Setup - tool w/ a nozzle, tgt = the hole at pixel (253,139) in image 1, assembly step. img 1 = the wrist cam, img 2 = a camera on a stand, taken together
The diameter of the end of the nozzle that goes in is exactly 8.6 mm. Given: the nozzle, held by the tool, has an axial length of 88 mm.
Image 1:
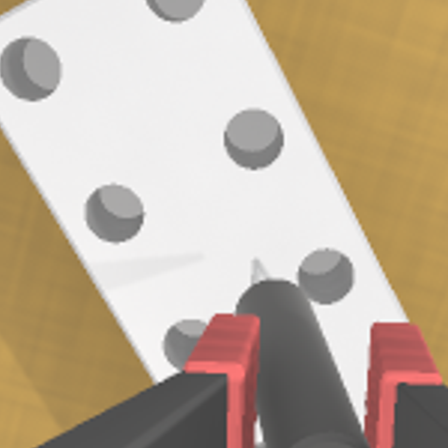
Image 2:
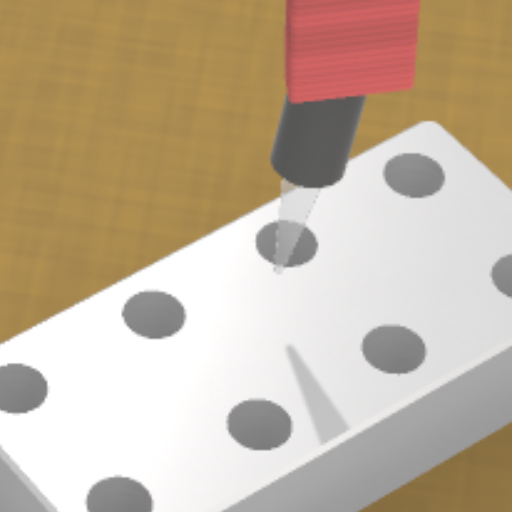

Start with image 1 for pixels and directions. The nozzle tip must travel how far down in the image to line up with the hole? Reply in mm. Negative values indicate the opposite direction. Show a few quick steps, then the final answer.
Tip at (256, 262), hole at (253, 139)
Gap along the axis ≈ 9.8 mm
Pushed straight in, it lands at (255, 251)
Its miss has a component of 112.0 px down in the image
Scale that way ≈ 4.63 px/mm
Offset = 112.0 / 4.63 = 24.2 mm
Answer: -24.2
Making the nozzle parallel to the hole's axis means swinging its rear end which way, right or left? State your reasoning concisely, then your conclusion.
Tip at (256, 262)
50 mm back along its center line: (289, 363)
If it were straight, that would be at (262, 332)
The difference has a component of 26.6 px right
At about 5.94 px/mm, that's 26.6 / 5.94 = 4.5 mm
Its rear end leans asin(4.5 / 50) = 5° that way, so its tip points left
Answer: Left
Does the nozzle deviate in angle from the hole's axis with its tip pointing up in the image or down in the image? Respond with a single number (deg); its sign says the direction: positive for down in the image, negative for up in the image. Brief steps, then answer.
Tip at (256, 262)
50 mm back along its center line: (289, 363)
If it were straight, that would be at (262, 332)
The difference has a component of 33.4 px down in the image
At about 5.66 px/mm, that's 33.4 / 5.66 = 5.9 mm
Its rear end leans asin(5.9 / 50) = 7° that way, so its tip points up in the image
Answer: -7
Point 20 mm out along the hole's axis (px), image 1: (255, 152)
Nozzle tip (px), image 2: (277, 271)
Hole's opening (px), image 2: (154, 314)
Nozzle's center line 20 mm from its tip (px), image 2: (298, 196)
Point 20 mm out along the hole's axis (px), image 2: (160, 248)
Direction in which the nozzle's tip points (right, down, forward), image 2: [-0.11, 0.69, 0.72]
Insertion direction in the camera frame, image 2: [0.00, 0.61, 0.79]
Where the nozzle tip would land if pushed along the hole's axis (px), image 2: (273, 303)
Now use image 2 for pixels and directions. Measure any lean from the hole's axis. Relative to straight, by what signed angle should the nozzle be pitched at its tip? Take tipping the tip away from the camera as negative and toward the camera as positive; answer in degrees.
-7°
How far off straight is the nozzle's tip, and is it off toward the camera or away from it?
7°, toward the camera
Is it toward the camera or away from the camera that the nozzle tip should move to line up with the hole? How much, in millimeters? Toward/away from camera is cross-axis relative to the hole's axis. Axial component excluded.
Toward, 6.7 mm
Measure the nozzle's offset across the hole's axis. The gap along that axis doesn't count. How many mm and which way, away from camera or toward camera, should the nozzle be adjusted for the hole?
6.7 mm toward the camera.
